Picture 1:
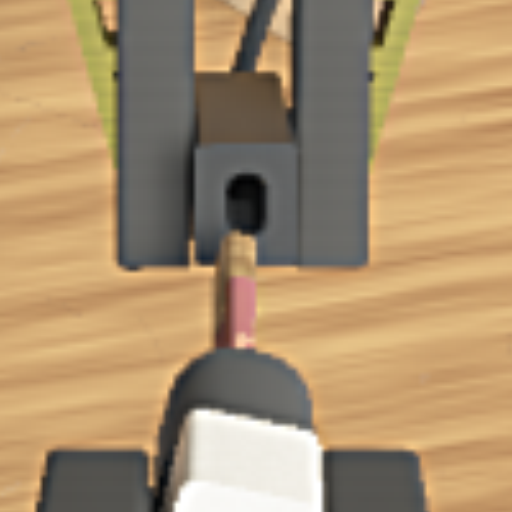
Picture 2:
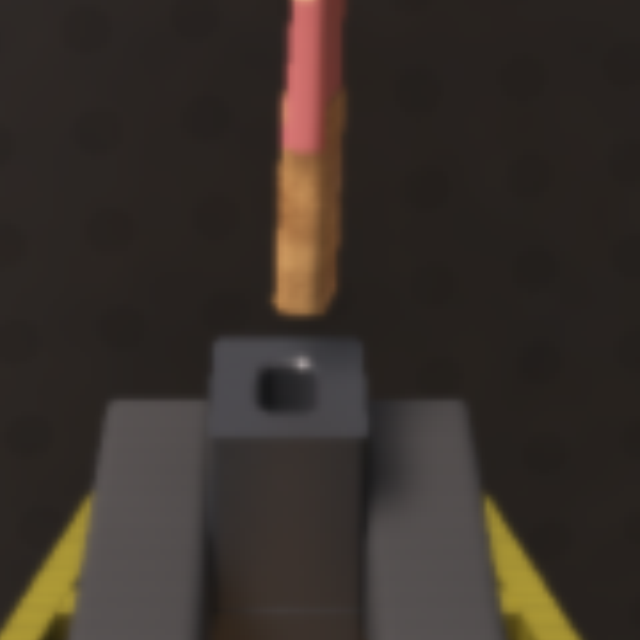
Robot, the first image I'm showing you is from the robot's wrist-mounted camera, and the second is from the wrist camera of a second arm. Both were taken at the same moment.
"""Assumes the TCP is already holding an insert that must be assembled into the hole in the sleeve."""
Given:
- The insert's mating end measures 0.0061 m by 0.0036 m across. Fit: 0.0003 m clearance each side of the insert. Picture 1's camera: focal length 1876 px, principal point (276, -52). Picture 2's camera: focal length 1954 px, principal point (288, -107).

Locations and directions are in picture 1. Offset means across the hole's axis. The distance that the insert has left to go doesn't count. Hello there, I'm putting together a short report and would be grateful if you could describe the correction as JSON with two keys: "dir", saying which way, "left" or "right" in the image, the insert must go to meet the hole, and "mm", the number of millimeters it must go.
{"dir": "right", "mm": 2}

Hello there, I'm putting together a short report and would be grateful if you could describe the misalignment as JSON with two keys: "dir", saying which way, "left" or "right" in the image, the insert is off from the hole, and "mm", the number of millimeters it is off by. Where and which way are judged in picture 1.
{"dir": "left", "mm": 2}

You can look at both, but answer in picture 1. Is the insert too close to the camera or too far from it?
Too far

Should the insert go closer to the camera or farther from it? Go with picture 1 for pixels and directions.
Closer

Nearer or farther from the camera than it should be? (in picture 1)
farther

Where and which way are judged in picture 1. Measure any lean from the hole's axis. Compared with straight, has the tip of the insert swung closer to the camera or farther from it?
closer

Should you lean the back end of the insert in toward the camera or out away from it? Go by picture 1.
toward

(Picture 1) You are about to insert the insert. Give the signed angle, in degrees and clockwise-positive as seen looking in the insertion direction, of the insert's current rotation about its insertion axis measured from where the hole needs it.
+12.9°

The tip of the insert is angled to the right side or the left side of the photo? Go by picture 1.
It is angled to the right side.

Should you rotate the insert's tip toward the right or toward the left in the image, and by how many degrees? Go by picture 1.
Toward the left, 2.8°
